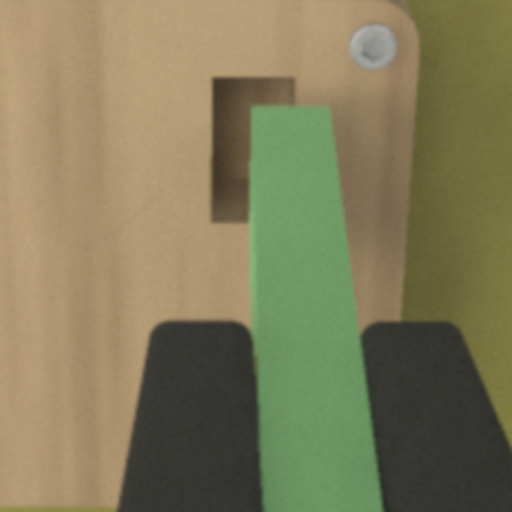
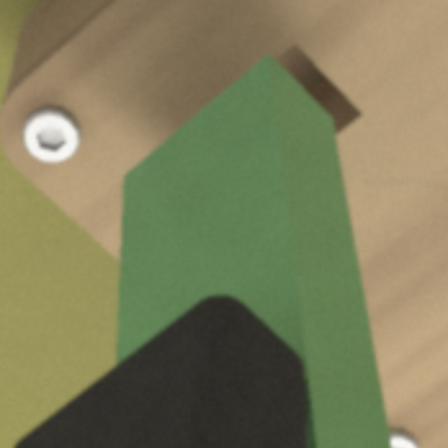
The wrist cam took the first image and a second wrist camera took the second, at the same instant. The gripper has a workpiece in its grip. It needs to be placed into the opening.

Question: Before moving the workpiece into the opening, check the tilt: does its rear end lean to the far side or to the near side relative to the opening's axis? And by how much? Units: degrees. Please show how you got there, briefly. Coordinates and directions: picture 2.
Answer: If it were straight, the workpiece would be seen about 27° from end-on
It's seen about 27° from end-on
Its rear end leans 27 - 27 = 0°
Answer: 0°

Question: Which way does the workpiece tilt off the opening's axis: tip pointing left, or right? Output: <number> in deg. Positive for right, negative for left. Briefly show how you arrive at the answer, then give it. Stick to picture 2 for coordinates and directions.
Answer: Tip at (227, 146)
20 mm back along its center line: (234, 256)
If it were straight, that would be at (226, 258)
The difference has a component of 7.8 px right
At about 12.09 px/mm, that's 7.8 / 12.09 = 0.6 mm
Its rear end leans asin(0.6 / 20) = 2° that way, so its tip points left
Answer: -2

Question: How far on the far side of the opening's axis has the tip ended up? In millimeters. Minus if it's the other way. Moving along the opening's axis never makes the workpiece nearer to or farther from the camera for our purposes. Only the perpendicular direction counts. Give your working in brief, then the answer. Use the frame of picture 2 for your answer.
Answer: Picture 2: tip at (227, 146), opening at (254, 139)
Picture 1: tip at (288, 177), opening at (252, 152)
Let g be the gap along the axis, d the offset away from picture 2's camera, and s the offset to the right in picture 2
s ≈ -2.6 mm
In picture 2 it looks 0.5 mm out along the axis: 0.46 g + 0.89 d + 0.01 s = 0.5
In picture 1 it looks 3.2 mm out along the axis: 0.39 g - 0.67 d + 0.64 s = 3.2
Solving: g = 7.1 mm, d = -3.1 mm
Answer: -3.1
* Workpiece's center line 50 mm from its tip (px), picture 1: (304, 418)
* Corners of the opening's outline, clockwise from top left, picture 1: (211, 76), (296, 77), (290, 224), (210, 223)
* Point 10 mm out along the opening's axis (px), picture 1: (254, 186)
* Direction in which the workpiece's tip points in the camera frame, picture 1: [0.02, -0.48, 0.88]
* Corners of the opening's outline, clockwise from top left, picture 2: (146, 165), (295, 43), (363, 114), (215, 230)
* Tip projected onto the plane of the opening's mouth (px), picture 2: (227, 111)
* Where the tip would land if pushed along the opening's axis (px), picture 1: (285, 153)
